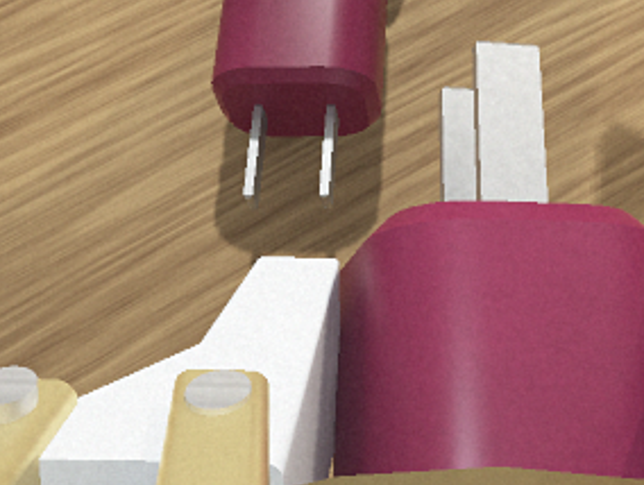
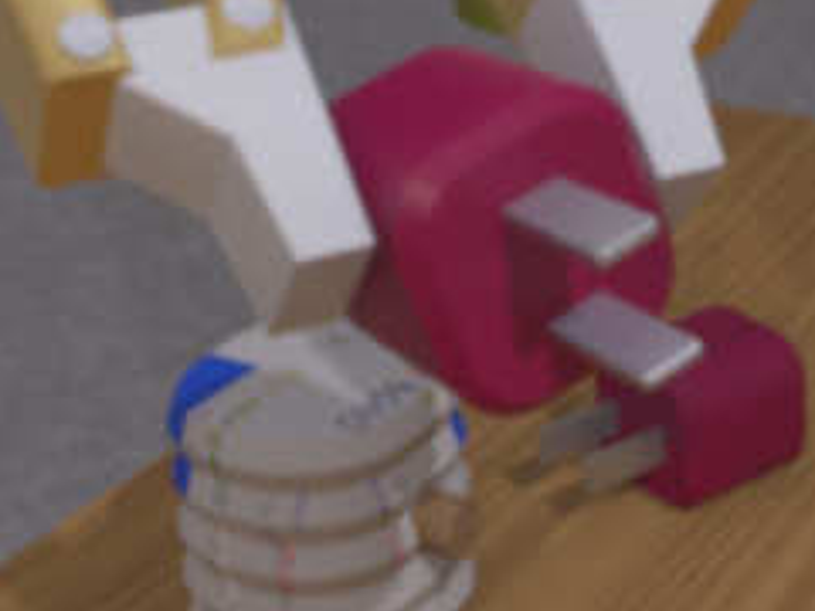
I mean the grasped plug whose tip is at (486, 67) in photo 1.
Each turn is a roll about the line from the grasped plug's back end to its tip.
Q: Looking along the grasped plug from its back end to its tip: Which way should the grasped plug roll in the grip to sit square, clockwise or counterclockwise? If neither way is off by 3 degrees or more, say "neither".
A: counterclockwise

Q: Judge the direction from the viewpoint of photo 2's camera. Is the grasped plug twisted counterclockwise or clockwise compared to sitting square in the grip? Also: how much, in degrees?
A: counterclockwise, 17.0 degrees

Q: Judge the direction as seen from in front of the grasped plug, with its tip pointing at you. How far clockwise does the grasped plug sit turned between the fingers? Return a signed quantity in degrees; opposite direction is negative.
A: -17.0

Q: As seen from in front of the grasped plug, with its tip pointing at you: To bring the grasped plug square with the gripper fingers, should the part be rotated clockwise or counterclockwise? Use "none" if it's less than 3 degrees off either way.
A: clockwise
